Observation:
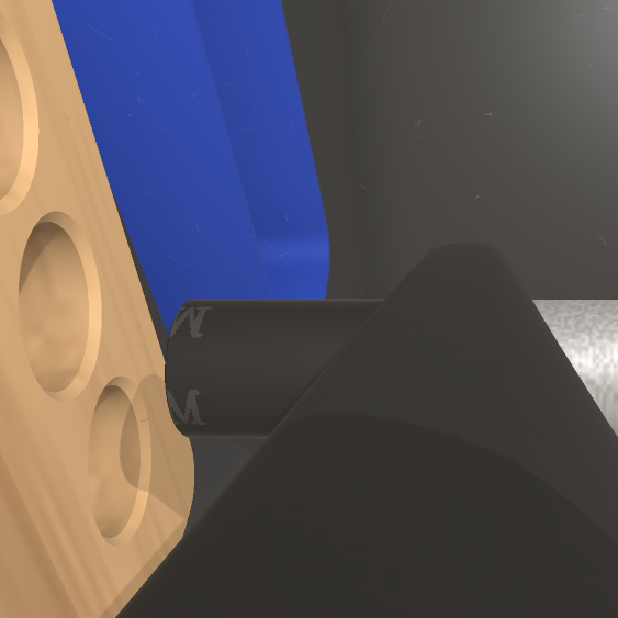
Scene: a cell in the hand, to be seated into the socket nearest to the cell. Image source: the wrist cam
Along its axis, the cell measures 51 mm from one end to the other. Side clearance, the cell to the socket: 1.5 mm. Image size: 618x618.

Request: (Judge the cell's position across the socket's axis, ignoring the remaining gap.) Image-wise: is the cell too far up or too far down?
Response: Too far down
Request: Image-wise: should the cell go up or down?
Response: Up
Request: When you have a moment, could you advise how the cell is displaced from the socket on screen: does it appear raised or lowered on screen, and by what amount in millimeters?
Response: Lowered, 6.8 mm
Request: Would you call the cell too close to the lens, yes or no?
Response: No
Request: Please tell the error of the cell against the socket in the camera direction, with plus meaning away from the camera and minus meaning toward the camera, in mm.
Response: +3.0 mm
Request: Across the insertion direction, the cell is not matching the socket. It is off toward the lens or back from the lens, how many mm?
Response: Back from the lens, 3.0 mm.
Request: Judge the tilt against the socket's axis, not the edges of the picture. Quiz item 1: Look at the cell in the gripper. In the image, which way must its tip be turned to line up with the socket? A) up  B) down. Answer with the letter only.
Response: B
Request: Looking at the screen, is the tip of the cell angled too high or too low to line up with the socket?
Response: Too high
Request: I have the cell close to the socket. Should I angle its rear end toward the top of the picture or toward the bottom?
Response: Top
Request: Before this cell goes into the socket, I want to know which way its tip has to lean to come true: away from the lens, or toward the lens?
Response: Toward the lens
